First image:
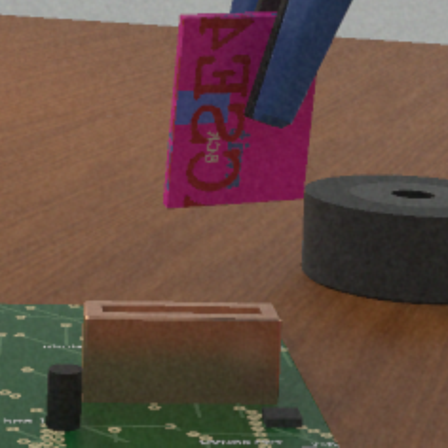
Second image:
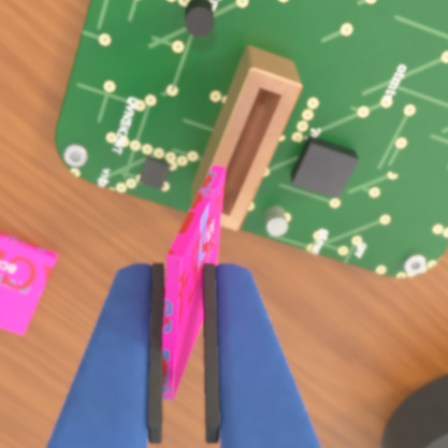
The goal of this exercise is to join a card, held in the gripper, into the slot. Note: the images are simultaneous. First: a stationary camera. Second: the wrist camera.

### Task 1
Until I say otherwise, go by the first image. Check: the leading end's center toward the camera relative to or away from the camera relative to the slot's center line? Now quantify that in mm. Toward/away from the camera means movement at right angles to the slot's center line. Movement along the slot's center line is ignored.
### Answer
toward, 2.8 mm

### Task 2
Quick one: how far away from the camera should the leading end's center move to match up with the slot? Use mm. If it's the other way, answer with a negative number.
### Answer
+2.8

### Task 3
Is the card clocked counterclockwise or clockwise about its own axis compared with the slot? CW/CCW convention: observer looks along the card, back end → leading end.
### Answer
counterclockwise

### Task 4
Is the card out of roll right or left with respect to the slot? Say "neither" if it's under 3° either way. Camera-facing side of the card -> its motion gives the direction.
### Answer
right

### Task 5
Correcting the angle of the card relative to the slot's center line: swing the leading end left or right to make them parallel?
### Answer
right

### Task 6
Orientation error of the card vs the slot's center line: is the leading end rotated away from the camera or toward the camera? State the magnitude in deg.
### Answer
away, 12°

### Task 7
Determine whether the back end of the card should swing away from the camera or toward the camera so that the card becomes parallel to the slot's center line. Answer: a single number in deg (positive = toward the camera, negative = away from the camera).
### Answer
-12

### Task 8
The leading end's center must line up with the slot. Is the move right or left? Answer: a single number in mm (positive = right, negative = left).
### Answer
-7.8

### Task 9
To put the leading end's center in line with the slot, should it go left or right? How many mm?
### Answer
left, 7.8 mm

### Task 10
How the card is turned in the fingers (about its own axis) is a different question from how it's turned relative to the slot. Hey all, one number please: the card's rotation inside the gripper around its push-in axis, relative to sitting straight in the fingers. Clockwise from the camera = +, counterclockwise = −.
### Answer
3°

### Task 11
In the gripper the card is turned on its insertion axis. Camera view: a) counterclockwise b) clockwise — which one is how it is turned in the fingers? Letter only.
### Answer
b
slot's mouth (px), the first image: (181, 309)
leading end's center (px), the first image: (233, 201)
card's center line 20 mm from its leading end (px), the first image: (245, 85)
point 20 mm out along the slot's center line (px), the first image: (187, 188)
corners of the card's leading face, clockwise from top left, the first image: (162, 204), (297, 194), (303, 199), (167, 209)
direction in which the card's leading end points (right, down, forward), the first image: [-0.09, 0.98, 0.19]
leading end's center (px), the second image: (213, 230)
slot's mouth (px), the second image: (244, 155)
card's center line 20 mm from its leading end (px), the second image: (188, 288)
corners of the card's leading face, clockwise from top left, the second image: (213, 164), (225, 166), (214, 290), (202, 288)
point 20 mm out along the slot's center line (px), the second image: (250, 204)
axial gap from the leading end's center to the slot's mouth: 18.7 mm
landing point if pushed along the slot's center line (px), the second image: (212, 182)
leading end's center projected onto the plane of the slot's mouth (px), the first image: (229, 316)

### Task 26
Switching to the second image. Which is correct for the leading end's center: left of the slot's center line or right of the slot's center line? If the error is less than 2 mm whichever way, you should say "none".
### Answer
left
